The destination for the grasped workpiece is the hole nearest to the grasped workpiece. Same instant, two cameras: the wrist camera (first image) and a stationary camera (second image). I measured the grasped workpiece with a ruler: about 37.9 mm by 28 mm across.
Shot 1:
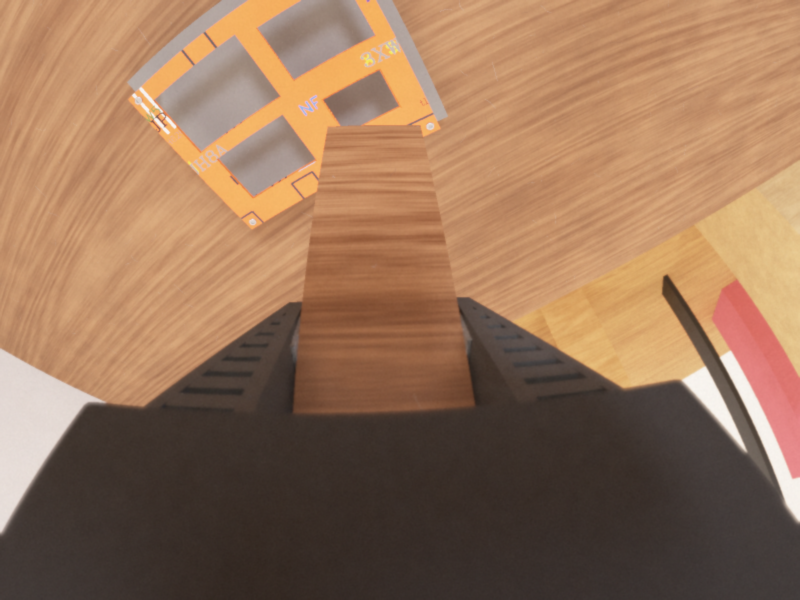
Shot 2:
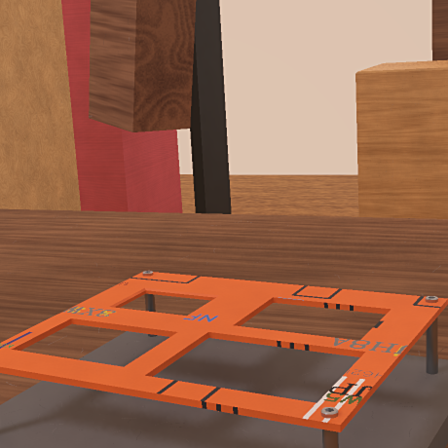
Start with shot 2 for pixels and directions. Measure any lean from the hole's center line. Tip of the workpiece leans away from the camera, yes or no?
Yes

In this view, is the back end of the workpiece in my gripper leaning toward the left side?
No

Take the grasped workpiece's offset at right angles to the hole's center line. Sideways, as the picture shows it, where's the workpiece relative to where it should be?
Too far left

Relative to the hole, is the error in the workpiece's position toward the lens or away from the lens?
Toward the lens
